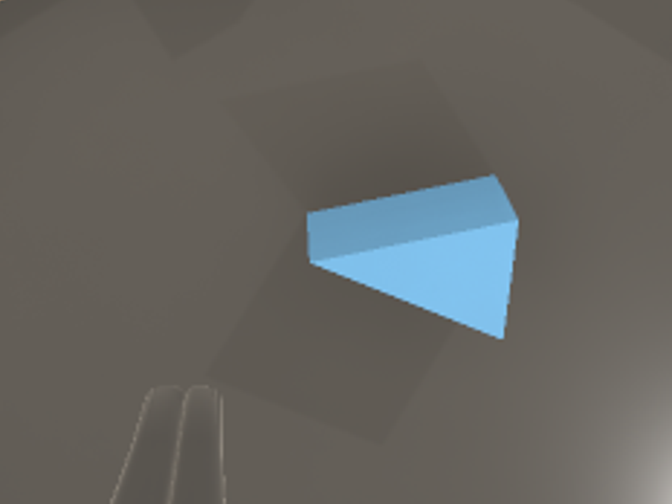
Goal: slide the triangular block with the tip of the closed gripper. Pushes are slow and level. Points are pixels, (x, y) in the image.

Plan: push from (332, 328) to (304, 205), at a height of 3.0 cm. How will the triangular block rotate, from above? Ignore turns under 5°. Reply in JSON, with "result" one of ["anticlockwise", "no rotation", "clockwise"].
{"result": "clockwise"}
